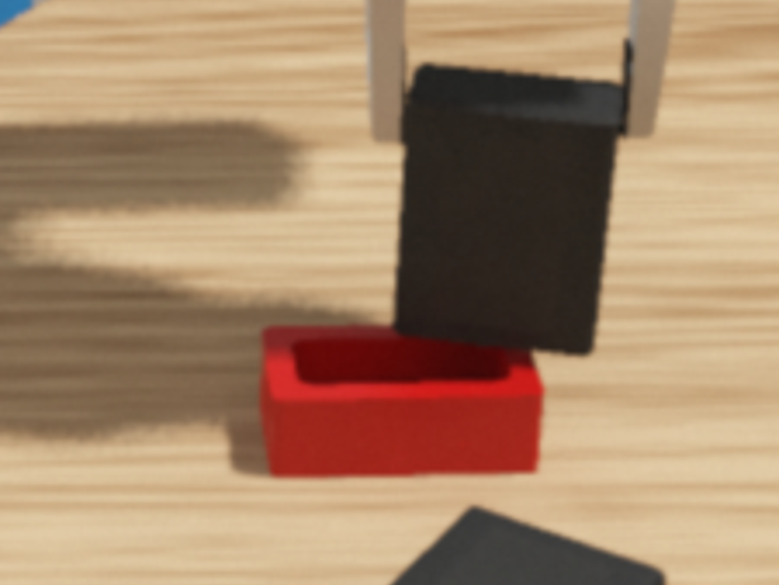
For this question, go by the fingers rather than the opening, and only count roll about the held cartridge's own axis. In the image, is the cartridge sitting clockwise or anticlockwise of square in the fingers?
clockwise
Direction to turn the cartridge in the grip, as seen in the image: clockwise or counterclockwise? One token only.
counterclockwise
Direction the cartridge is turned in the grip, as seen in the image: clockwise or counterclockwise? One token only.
clockwise
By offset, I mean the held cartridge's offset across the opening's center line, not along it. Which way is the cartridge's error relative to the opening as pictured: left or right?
Right
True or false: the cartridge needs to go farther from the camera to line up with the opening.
False
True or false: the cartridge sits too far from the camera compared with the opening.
True
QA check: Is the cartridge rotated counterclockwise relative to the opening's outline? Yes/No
No
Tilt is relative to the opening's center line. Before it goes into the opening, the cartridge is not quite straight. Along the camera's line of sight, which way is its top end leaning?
Toward the camera
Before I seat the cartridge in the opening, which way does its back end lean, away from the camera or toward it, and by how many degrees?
Toward the camera, by 5 degrees.
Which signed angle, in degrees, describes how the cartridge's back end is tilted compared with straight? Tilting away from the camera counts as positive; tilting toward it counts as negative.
-5°
